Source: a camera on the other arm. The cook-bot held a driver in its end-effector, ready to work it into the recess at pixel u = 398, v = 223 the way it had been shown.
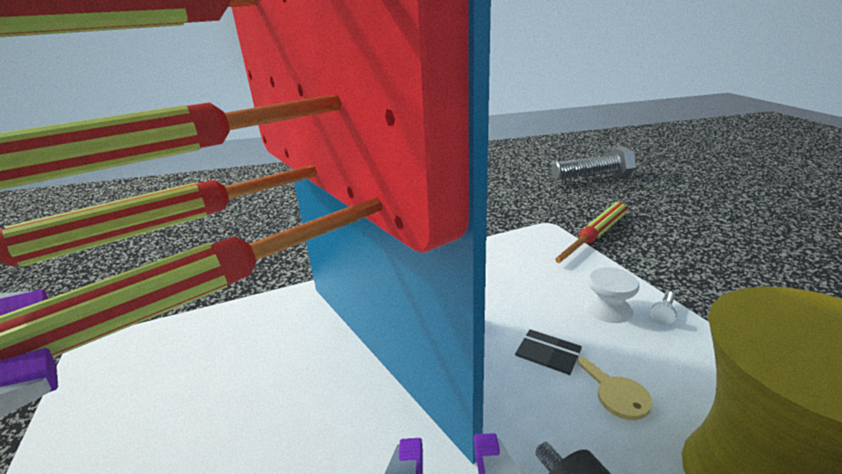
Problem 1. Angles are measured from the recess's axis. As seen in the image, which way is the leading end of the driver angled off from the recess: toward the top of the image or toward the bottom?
top

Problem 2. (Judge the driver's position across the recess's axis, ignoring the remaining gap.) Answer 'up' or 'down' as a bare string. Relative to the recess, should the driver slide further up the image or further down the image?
down

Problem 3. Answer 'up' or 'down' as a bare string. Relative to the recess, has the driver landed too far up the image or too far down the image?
up

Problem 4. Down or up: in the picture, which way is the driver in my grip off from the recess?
up

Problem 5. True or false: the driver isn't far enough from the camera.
False

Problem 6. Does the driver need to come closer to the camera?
Yes.

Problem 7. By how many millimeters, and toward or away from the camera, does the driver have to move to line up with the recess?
9 mm toward the camera.
